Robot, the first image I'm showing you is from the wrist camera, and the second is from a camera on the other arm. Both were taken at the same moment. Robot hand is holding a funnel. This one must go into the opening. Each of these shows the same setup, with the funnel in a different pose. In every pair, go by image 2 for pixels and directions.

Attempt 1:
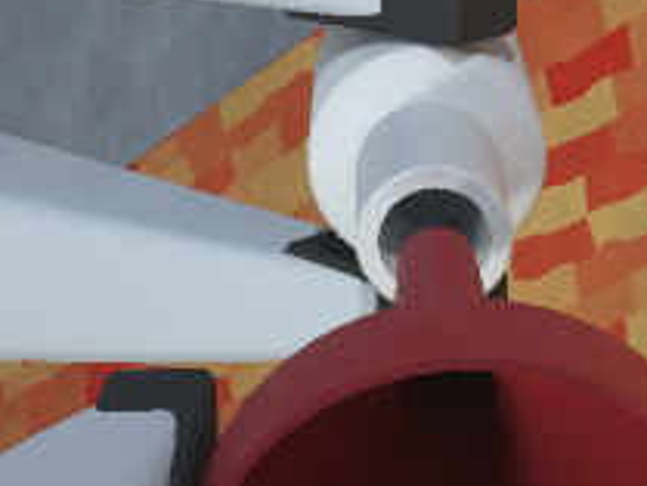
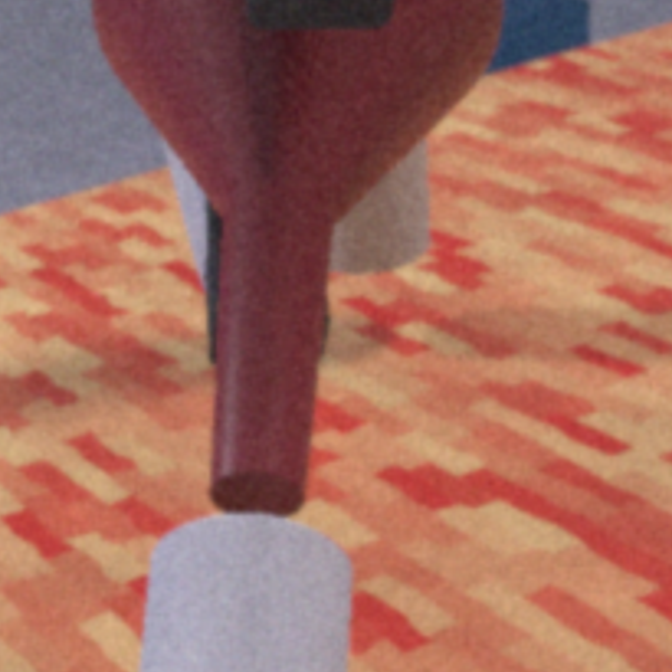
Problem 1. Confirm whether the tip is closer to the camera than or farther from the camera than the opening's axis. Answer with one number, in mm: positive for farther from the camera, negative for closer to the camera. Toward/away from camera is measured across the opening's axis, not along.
0.0
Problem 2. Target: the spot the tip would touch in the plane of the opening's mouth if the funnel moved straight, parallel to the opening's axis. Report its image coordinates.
(251, 563)
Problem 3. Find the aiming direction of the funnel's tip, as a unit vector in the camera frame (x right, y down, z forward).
[-0.09, 0.89, -0.45]
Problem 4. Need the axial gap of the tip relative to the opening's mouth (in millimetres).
6.5

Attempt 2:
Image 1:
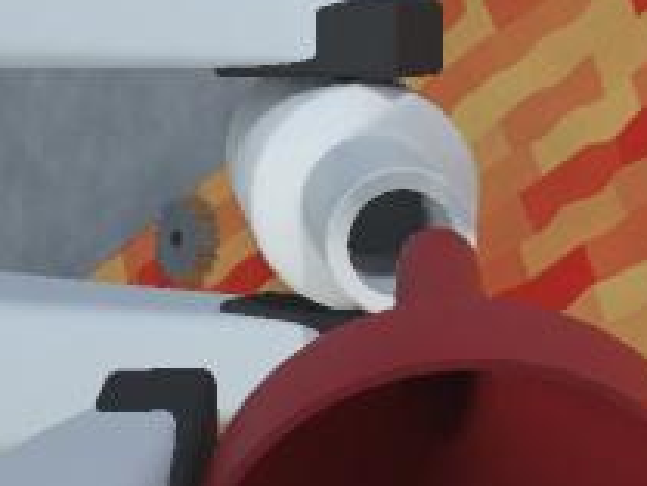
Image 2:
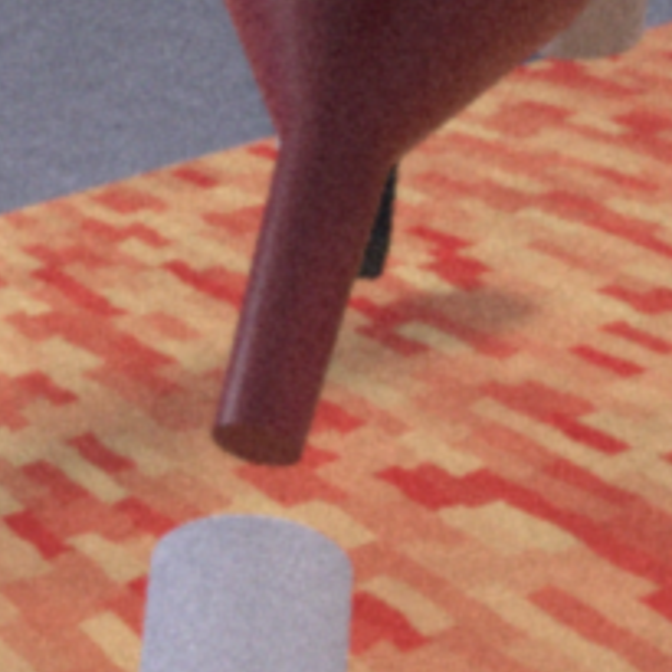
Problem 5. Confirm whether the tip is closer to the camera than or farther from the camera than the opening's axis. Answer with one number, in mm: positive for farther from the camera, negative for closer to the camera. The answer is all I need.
+1.4
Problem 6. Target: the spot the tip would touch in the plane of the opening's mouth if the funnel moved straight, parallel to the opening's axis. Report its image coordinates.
(246, 571)
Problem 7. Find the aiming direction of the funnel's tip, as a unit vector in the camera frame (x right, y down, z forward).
[-0.25, 0.92, -0.30]
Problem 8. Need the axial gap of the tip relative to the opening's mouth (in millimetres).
12.5

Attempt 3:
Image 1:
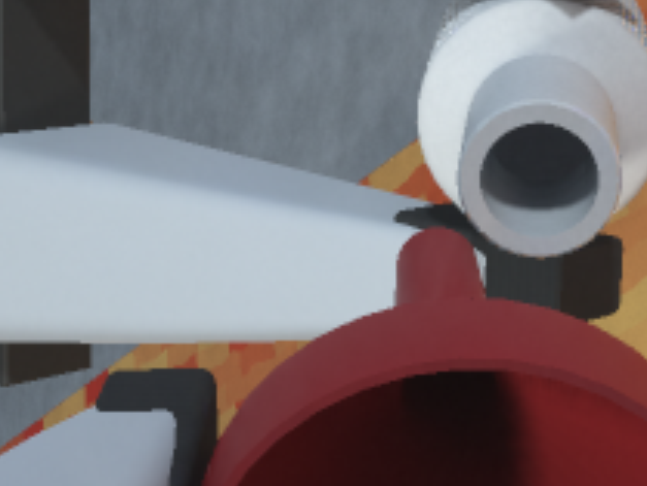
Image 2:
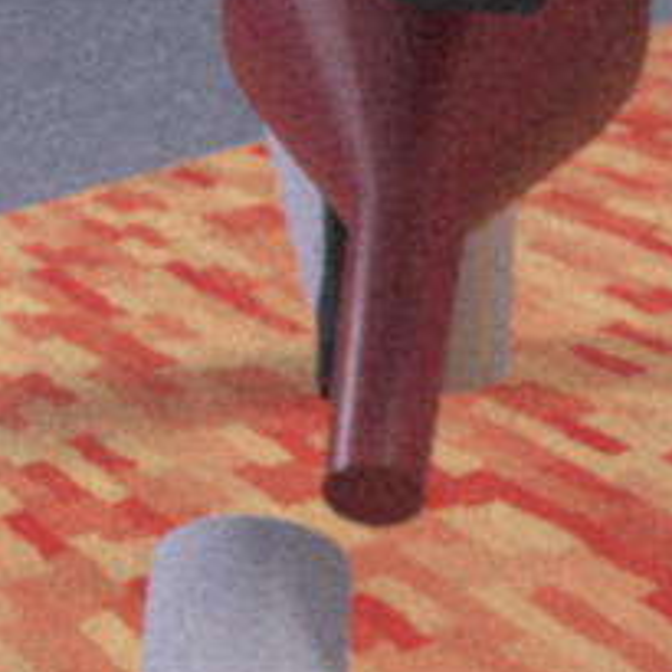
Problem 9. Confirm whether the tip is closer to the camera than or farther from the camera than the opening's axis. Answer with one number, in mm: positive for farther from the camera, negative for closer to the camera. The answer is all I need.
-9.6
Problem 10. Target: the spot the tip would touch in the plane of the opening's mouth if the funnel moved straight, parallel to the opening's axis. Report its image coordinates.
(372, 510)
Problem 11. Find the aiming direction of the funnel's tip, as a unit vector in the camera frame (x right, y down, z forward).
[-0.16, 0.83, -0.53]
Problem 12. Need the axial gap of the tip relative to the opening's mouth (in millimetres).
1.3

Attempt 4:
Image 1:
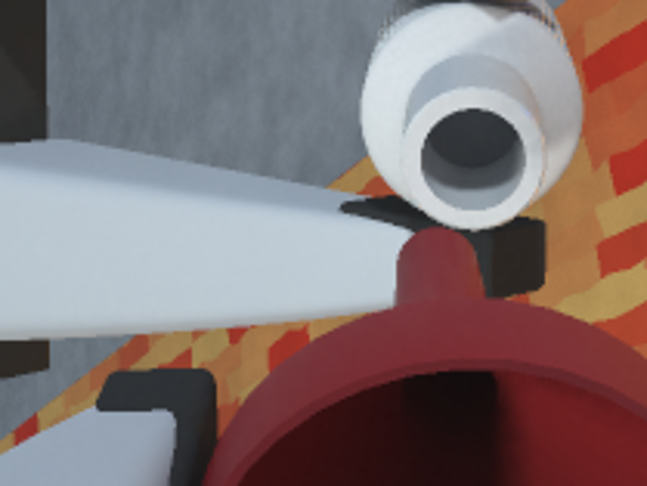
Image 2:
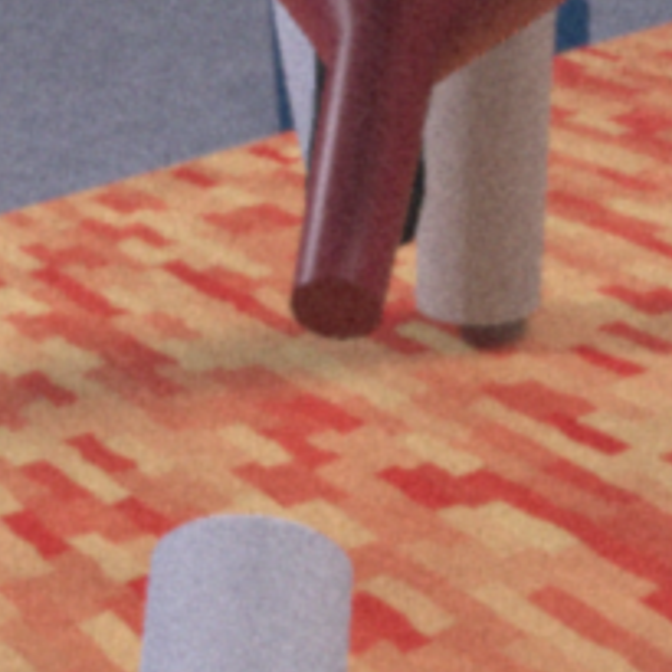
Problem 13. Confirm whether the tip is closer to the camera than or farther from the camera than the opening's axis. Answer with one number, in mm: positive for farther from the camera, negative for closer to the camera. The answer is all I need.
-3.5
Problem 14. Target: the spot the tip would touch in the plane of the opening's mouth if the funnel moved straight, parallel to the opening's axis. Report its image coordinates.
(321, 546)
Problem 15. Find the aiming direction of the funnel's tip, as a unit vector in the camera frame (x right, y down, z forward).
[-0.19, 0.85, -0.49]
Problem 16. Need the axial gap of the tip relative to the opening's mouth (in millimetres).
23.7

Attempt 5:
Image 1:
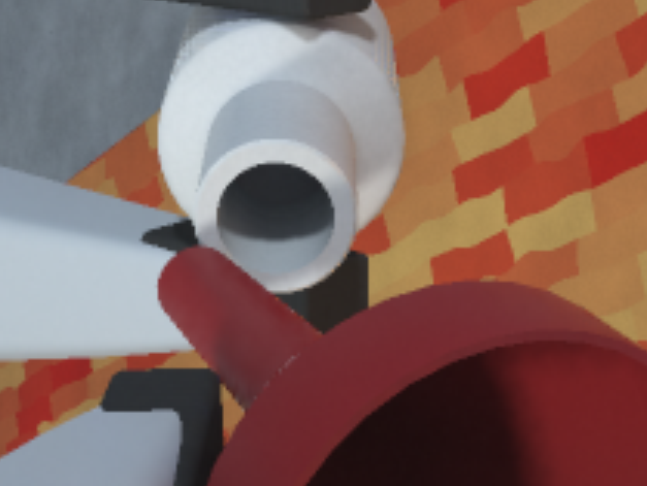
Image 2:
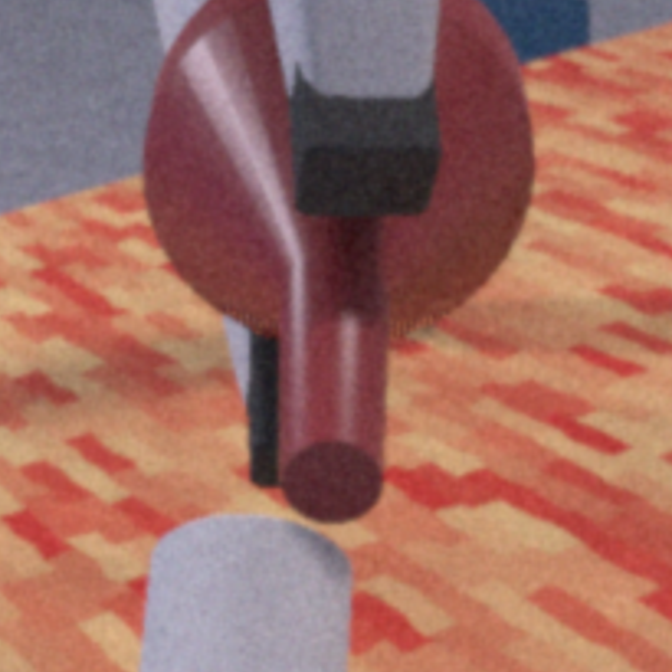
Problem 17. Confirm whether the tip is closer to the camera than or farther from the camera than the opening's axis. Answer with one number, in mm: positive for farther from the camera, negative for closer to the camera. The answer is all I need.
-7.7
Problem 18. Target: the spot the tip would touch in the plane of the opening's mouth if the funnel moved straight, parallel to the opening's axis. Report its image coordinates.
(330, 521)
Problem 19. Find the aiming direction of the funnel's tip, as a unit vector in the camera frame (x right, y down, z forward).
[-0.08, 0.63, -0.77]
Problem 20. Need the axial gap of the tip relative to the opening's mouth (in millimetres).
3.5

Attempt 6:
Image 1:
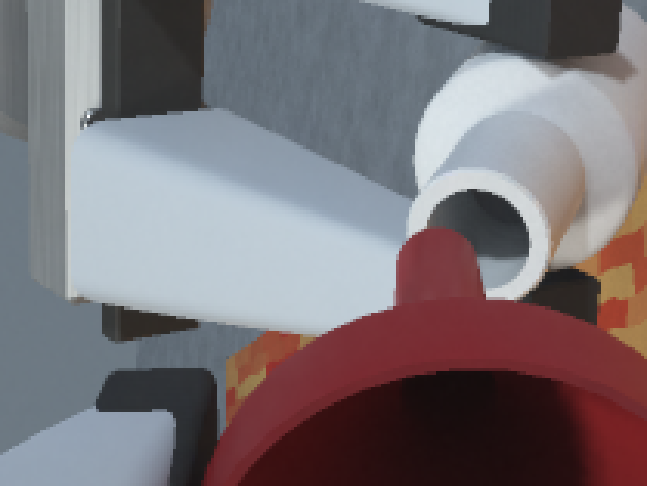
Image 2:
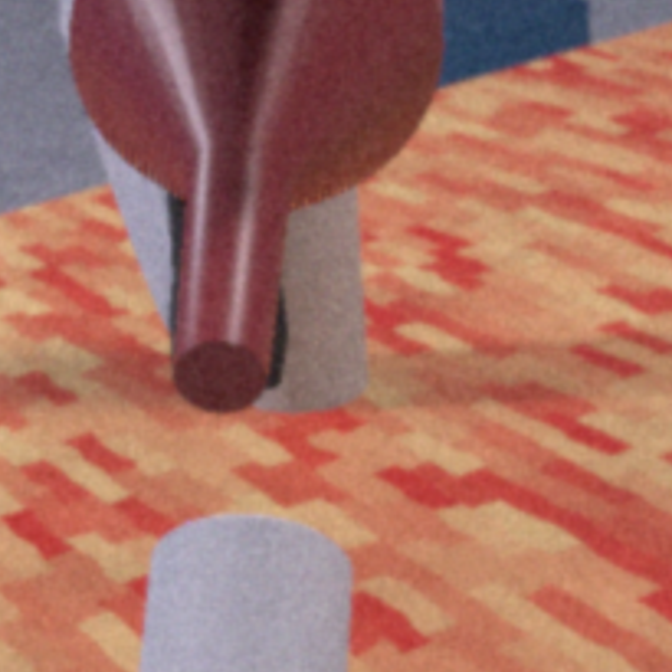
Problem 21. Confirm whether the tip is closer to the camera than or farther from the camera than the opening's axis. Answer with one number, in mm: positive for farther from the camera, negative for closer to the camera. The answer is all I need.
-0.2
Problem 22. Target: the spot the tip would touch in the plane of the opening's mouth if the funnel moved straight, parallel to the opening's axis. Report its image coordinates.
(203, 558)
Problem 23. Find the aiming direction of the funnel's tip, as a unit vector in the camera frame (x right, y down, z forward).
[-0.09, 0.73, -0.68]
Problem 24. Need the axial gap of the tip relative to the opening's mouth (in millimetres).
18.0
